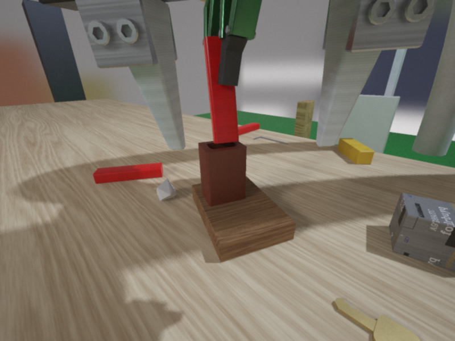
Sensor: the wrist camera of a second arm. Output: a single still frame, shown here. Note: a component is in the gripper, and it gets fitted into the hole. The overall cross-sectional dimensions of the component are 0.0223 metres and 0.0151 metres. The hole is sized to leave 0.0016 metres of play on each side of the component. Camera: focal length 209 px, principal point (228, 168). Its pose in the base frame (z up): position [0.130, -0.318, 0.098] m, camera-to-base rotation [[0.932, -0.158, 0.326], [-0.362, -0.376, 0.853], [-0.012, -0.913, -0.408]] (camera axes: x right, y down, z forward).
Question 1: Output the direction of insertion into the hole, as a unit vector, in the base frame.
[0.00, 0.00, -1.00]

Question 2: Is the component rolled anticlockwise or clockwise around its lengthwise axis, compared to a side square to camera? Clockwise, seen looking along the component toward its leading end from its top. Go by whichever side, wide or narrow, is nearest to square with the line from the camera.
anticlockwise

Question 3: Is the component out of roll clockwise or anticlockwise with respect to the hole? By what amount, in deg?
clockwise, 9°

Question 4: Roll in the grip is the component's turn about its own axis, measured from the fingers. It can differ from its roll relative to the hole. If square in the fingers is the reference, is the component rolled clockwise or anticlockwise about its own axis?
clockwise

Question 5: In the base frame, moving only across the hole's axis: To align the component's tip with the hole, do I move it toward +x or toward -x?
-x

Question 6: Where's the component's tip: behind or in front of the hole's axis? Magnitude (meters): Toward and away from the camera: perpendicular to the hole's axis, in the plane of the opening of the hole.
Can't tell exactly from this view: probably between 0.0050 m in front and 0.0080 m behind. A closer look or another angle would help.

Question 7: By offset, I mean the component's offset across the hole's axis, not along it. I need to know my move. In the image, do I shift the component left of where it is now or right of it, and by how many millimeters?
Left of it, 4.0 mm

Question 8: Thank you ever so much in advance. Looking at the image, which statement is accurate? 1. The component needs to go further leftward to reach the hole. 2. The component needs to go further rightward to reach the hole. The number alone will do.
1

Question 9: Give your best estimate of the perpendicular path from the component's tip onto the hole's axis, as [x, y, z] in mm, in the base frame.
[-5.0, -2.0, 0.0]

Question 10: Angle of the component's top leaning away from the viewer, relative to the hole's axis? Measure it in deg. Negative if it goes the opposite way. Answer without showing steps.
+11

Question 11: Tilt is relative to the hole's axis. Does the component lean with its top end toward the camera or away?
away

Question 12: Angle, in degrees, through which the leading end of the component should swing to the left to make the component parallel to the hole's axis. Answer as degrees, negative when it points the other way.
+4

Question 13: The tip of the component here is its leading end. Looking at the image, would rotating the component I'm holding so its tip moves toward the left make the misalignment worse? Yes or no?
No

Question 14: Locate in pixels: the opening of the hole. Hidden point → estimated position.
(221, 144)

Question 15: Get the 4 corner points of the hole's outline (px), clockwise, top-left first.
(205, 143), (230, 140), (238, 145), (211, 149)

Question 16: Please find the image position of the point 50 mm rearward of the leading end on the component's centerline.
(221, 84)

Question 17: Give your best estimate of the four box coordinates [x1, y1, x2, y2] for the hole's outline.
[205, 140, 238, 149]

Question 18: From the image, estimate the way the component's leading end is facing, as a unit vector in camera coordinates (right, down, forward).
[0.08, 0.97, 0.23]

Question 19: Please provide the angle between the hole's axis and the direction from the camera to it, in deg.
72°

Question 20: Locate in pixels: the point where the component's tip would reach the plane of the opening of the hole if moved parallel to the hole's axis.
(226, 143)

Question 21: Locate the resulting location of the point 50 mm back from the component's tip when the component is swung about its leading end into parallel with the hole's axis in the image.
(224, 83)
